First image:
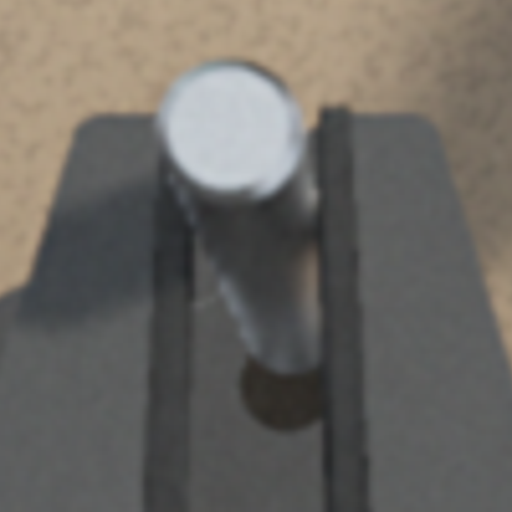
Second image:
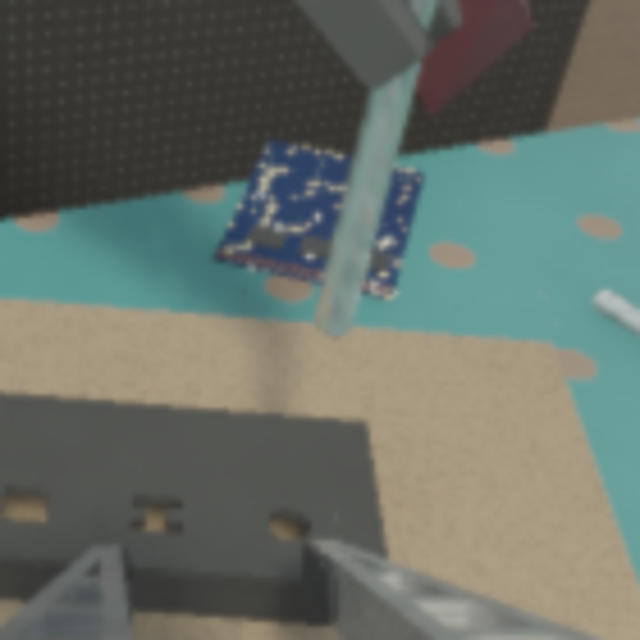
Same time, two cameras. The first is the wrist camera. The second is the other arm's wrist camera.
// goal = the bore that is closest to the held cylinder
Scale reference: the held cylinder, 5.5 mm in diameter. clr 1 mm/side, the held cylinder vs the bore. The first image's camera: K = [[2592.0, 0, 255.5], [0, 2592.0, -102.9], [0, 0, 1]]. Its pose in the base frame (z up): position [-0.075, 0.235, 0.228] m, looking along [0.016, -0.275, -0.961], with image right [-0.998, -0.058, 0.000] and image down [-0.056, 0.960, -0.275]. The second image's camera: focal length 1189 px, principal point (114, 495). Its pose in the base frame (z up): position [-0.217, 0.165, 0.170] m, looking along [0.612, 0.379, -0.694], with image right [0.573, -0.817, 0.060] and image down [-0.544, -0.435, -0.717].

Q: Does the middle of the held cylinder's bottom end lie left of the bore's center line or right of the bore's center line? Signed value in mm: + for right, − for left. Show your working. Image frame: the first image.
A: Tip at (290, 330), bore at (287, 383)
Gap along the axis ≈ 41.2 mm
Pushed straight in, it lands at (283, 391)
Its miss has a component of 3.7 px left
Scale that way ≈ 13.06 px/mm
Offset = 3.7 / 13.06 = 0.3 mm
Answer: -0.3
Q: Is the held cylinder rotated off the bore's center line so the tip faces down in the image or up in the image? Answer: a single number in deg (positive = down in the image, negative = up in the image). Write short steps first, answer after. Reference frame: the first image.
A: Tip at (290, 330)
50 mm back along its center line: (249, 194)
If it were straight, that would be at (305, 195)
The difference has a component of 1.5 px up in the image
At about 23.23 px/mm, that's 1.5 / 23.23 = 0.1 mm
Its upper end leans asin(0.1 / 50) = 0° that way
Answer: 0
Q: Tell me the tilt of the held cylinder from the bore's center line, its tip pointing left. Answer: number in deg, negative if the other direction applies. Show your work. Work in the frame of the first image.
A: Tip at (290, 330)
50 mm back along its center line: (249, 194)
If it were straight, that would be at (305, 195)
The difference has a component of 56.7 px left
At about 23.39 px/mm, that's 56.7 / 23.39 = 2.4 mm
Its upper end leans asin(2.4 / 50) = 3° that way, so its tip points right
Answer: -3
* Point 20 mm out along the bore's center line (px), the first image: (290, 355)
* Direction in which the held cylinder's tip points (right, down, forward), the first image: [0.05, 0.28, 0.96]
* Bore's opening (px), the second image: (289, 524)
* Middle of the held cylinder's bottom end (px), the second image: (331, 328)
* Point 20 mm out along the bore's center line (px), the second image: (309, 438)
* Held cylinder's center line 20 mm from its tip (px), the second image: (361, 208)
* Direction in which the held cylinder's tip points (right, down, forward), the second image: [-0.09, 0.74, 0.66]
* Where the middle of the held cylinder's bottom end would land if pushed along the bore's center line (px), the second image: (286, 522)
